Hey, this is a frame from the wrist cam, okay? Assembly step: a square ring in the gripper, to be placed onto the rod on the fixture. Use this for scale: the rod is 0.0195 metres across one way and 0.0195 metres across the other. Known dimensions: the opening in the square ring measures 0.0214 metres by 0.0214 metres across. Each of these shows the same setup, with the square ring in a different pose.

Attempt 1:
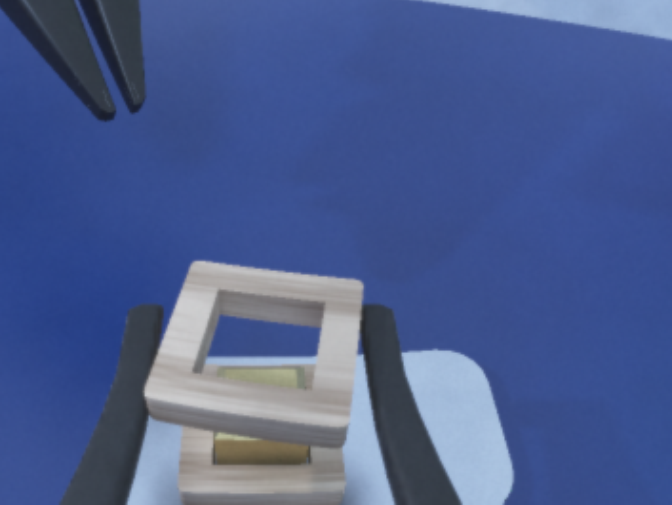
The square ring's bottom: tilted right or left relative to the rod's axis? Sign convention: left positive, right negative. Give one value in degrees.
0
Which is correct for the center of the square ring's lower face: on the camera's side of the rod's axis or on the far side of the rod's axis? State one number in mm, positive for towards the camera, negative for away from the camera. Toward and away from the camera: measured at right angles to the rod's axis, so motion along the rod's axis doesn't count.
+2
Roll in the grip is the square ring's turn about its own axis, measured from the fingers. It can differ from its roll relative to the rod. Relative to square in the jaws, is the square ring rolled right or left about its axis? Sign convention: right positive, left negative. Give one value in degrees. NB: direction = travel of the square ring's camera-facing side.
-10
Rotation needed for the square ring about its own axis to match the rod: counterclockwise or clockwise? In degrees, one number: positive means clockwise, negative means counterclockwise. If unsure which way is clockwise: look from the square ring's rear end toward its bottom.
-11
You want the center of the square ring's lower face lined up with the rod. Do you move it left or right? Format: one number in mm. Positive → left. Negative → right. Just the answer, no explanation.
0
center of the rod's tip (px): (261, 397)
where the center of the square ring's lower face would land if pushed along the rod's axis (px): (261, 405)

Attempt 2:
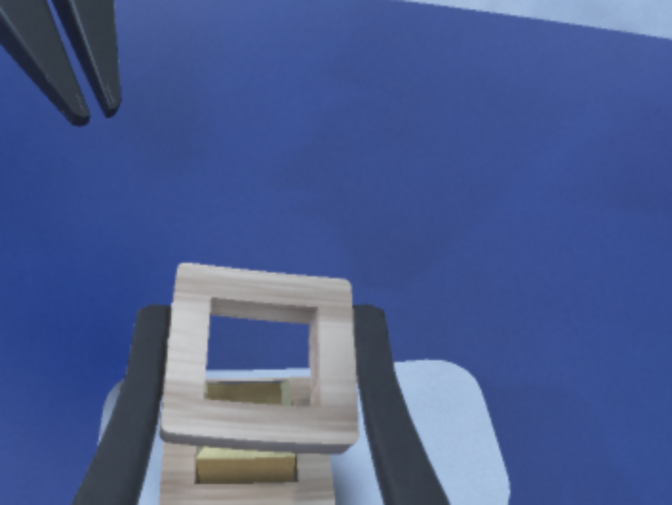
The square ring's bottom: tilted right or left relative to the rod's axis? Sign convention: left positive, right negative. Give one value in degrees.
+10
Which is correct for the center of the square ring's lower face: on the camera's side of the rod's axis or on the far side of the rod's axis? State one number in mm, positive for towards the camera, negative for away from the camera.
-5
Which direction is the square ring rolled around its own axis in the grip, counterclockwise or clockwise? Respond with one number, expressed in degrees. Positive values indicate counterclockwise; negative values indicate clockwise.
-1
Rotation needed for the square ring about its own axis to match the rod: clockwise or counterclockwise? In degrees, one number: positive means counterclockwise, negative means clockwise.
+2
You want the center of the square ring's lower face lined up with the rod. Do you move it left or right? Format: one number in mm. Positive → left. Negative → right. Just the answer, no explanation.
+3
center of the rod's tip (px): (244, 413)
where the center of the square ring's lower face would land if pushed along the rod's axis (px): (257, 394)

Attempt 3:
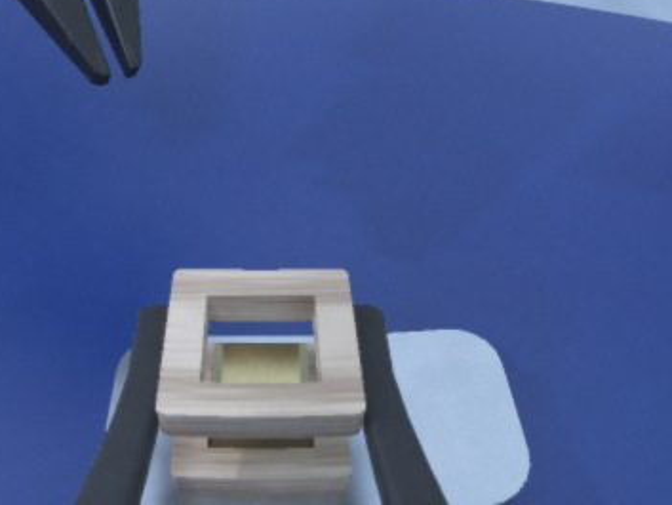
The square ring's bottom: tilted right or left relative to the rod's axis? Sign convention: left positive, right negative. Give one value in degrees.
0
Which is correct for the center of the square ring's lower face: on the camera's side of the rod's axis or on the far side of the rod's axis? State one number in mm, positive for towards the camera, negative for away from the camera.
0
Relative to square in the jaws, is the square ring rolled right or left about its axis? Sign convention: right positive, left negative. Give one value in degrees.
0
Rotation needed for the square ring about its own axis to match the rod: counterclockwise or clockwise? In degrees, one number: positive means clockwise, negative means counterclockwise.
0
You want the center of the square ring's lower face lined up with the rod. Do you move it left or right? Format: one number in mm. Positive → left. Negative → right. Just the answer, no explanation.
0
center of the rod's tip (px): (260, 374)
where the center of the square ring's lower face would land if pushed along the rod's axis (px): (260, 374)

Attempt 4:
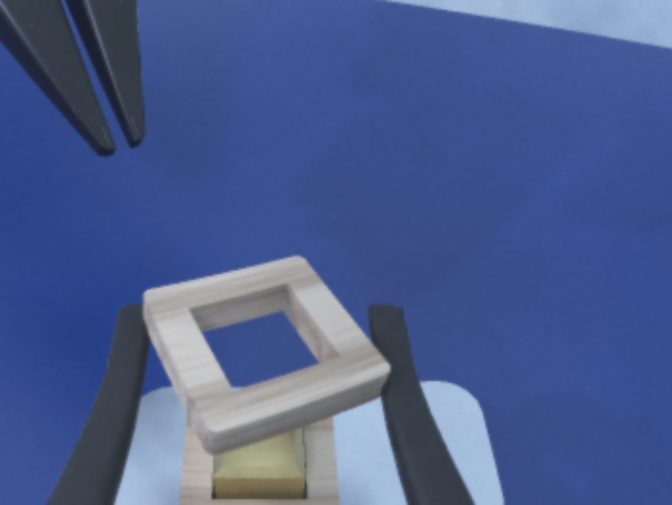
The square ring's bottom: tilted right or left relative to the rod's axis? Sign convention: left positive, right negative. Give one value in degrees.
+6
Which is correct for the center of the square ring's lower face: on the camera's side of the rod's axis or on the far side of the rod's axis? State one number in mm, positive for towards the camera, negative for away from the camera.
-3
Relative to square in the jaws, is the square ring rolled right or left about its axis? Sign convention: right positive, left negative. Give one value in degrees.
+26
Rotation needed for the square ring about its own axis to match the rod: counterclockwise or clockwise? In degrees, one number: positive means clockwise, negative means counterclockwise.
+25
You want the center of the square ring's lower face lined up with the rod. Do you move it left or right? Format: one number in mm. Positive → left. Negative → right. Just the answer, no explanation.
0
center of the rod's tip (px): (259, 436)
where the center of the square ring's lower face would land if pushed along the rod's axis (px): (258, 425)

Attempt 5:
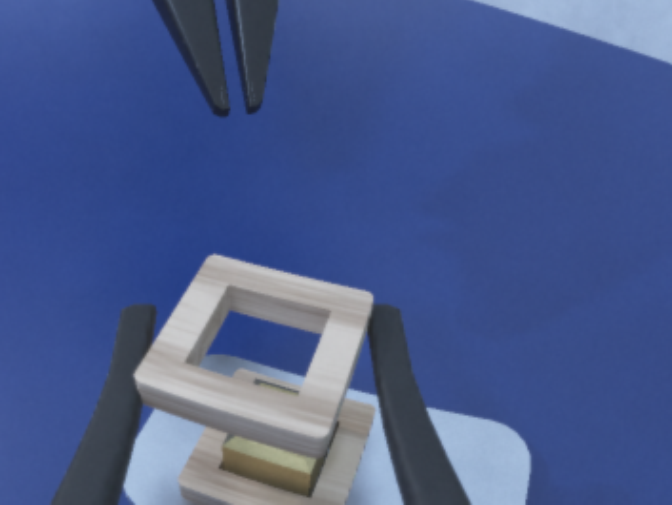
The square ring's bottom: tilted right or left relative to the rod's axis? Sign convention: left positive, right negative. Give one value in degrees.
0
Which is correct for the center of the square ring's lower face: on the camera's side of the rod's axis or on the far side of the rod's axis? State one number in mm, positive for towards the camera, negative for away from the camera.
-2
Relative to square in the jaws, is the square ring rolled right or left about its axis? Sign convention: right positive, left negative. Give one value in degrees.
-20
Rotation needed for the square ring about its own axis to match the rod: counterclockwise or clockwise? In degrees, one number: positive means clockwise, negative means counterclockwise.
+1
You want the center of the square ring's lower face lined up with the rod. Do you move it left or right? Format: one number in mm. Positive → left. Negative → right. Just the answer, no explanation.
-4
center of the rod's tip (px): (281, 419)
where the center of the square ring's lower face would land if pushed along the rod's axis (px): (260, 411)

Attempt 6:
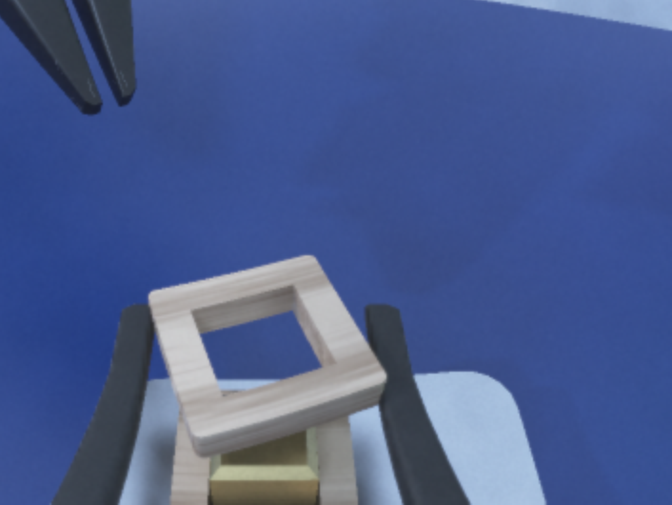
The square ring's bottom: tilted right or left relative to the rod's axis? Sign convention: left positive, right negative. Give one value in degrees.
0
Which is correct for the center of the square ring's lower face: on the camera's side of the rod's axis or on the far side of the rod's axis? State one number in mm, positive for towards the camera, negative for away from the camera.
-13
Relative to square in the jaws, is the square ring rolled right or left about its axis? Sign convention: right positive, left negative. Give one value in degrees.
+19
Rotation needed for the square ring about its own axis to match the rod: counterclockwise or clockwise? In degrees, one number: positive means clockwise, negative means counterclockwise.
+19
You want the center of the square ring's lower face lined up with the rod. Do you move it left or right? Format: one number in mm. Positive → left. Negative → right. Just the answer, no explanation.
-1
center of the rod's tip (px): (264, 431)
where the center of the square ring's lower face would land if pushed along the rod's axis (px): (260, 375)

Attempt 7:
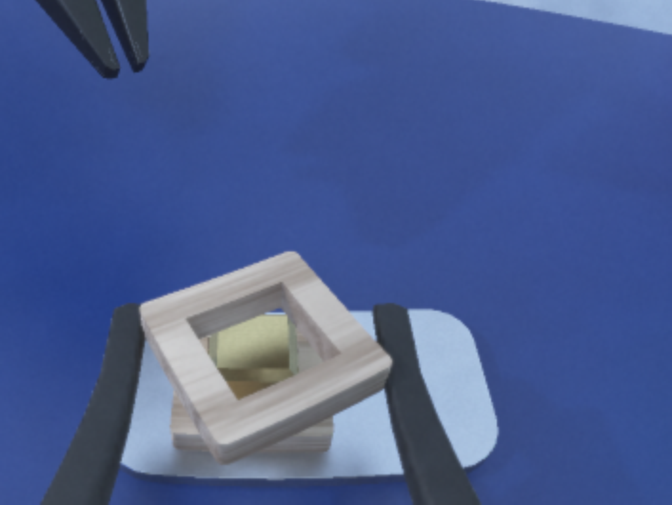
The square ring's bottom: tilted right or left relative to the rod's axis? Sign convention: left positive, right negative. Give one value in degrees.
0
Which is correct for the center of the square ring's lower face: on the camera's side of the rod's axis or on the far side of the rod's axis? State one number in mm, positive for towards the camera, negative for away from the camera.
+14
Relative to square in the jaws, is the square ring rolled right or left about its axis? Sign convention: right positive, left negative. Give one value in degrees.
+29
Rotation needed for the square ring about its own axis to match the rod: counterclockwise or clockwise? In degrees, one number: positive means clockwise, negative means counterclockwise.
+29
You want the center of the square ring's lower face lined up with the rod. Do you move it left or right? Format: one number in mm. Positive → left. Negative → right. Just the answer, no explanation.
+2
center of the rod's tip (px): (253, 341)
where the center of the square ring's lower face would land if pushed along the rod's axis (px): (259, 392)

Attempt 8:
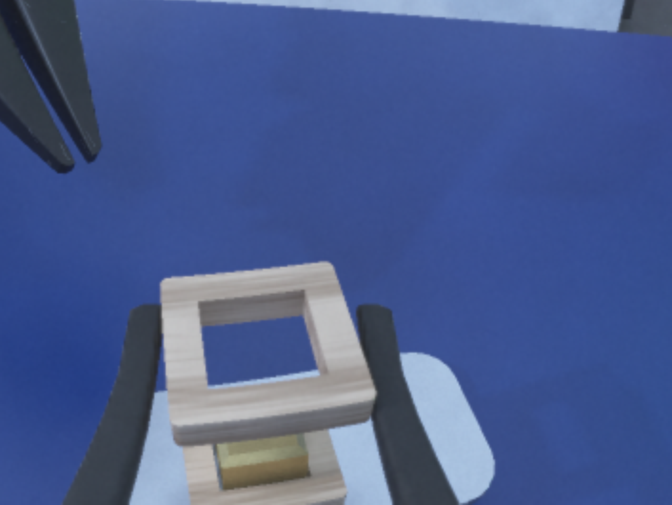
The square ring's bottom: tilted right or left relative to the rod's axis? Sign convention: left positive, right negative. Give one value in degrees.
0
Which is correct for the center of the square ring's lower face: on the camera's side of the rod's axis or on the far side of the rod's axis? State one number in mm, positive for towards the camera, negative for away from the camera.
+3
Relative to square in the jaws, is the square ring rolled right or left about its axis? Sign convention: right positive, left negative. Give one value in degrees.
+9
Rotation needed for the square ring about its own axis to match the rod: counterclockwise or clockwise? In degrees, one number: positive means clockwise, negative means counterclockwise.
-2
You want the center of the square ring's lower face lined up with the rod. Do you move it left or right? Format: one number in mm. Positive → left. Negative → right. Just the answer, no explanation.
+1
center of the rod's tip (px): (257, 422)
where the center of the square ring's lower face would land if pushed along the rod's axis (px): (260, 433)
